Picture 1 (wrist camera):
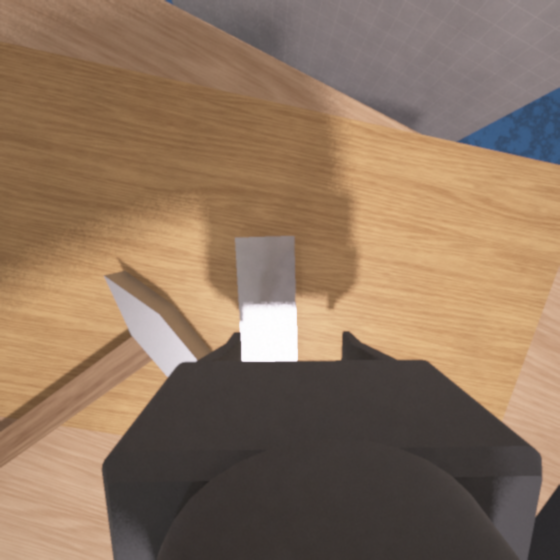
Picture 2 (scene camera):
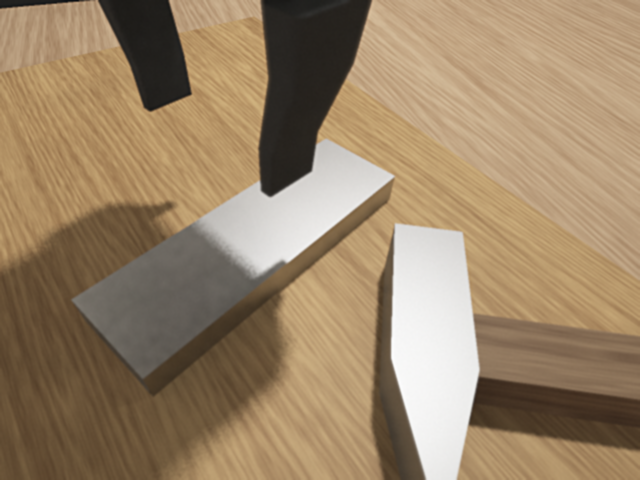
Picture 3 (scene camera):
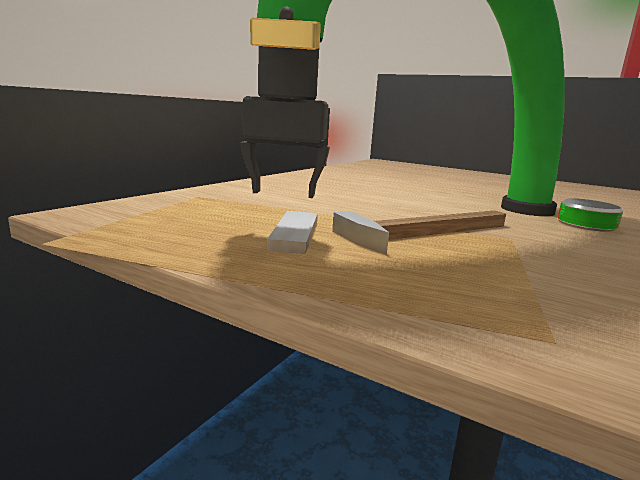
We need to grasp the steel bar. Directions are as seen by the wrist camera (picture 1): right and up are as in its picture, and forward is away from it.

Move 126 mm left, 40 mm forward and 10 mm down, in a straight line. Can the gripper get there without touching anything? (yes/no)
no

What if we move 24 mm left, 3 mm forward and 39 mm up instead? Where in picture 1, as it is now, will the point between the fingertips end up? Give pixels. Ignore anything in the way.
(254, 284)

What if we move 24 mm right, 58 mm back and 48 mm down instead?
(358, 502)

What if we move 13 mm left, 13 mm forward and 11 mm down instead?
(271, 358)

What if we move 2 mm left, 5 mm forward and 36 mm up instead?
(287, 289)
